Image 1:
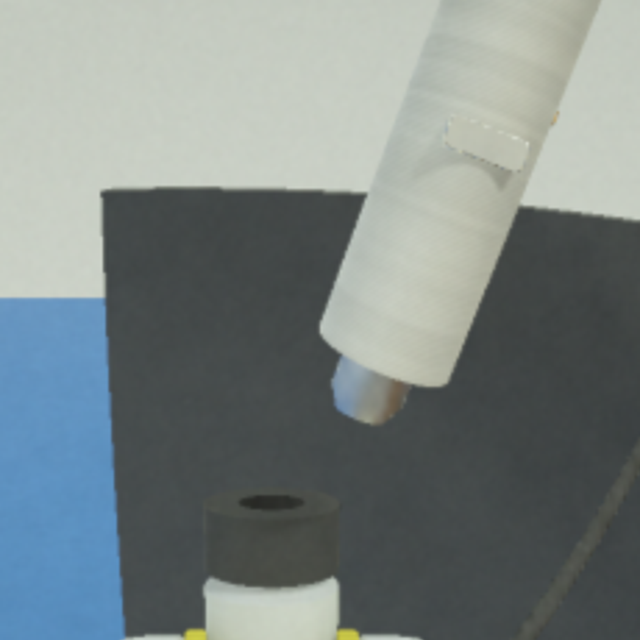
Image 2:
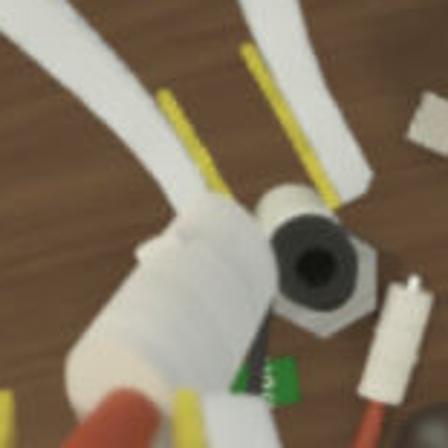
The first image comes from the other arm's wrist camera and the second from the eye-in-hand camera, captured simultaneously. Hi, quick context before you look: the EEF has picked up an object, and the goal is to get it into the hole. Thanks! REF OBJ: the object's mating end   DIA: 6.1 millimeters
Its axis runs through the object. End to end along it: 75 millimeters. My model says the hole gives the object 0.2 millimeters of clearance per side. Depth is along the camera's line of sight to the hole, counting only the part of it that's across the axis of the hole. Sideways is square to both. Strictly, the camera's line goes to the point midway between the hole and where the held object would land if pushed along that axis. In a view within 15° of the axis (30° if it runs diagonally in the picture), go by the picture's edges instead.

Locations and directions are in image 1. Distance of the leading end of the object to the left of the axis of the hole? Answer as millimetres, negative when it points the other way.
-7.8
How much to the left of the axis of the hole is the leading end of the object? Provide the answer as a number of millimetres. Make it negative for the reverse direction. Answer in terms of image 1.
-7.8
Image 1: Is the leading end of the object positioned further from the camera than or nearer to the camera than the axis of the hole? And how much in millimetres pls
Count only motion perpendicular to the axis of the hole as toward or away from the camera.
14.0 mm nearer
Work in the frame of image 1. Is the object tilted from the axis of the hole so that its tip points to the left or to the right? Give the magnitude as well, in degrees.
18 degrees left
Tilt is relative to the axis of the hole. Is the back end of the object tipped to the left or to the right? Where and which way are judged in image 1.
right
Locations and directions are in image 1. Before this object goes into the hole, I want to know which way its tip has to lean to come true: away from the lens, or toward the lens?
Toward the lens
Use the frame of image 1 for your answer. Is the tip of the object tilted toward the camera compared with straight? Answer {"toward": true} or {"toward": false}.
{"toward": false}
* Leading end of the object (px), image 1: (360, 413)
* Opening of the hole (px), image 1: (271, 502)
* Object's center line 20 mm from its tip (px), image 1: (446, 187)
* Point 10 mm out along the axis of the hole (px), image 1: (271, 401)
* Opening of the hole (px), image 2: (316, 267)
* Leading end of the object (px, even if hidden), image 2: (239, 236)
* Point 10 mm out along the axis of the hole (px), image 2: (329, 292)
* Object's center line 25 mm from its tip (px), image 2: (194, 309)
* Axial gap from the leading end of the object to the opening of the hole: 11.0 mm
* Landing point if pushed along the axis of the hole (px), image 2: (229, 212)
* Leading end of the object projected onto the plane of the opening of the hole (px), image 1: (356, 541)
